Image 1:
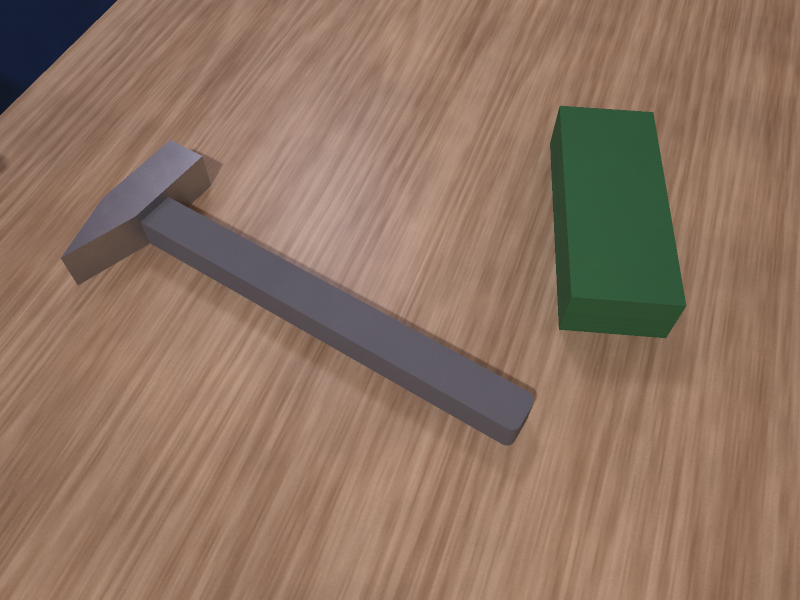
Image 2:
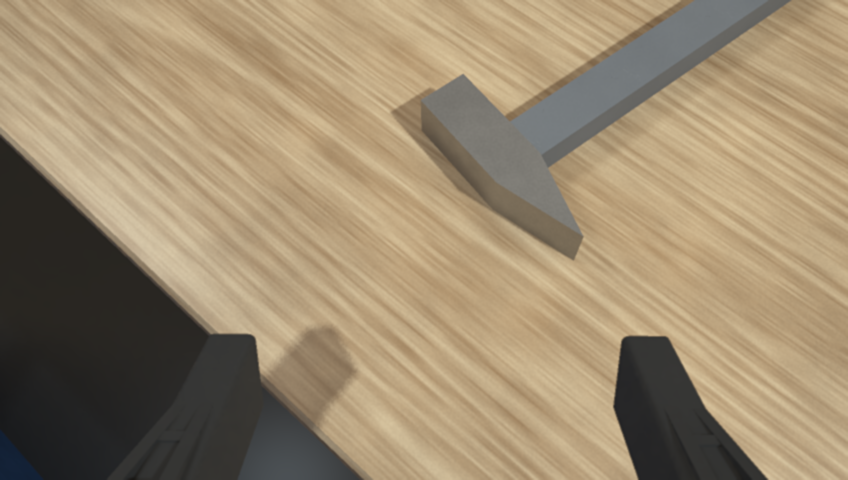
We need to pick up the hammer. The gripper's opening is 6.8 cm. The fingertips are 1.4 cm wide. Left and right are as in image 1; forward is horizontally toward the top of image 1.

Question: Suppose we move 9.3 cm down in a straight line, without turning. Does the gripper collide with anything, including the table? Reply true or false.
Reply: false
